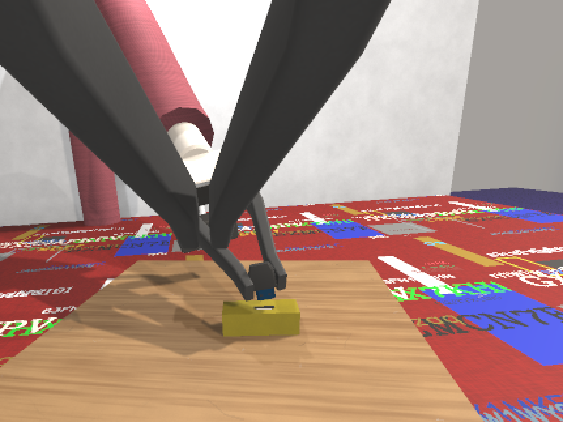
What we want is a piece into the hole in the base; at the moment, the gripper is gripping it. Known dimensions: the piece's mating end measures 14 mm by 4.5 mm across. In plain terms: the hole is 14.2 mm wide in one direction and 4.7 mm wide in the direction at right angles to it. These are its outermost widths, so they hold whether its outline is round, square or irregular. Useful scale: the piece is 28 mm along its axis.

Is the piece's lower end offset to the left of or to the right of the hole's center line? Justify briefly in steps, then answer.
Tip at (266, 298), hole at (264, 307)
Gap along the axis ≈ 9.6 mm
Pushed straight in, it lands at (266, 310)
Its miss has a component of 2.6 px right
Scale that way ≈ 1.31 px/mm
Offset = 2.6 / 1.31 = 2.0 mm
Answer: Right
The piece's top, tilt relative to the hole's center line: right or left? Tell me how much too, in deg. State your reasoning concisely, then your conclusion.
Tip at (266, 298)
20 mm back along its center line: (261, 274)
If it were straight, that would be at (266, 273)
The difference has a component of 4.7 px left
At about 1.37 px/mm, that's 4.7 / 1.37 = 3.4 mm
Its top leans asin(3.4 / 20) = 10° that way, so its tip points right
Answer: Left, 10 deg
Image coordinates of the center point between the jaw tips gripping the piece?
(266, 288)
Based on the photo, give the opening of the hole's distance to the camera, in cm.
27.6 cm
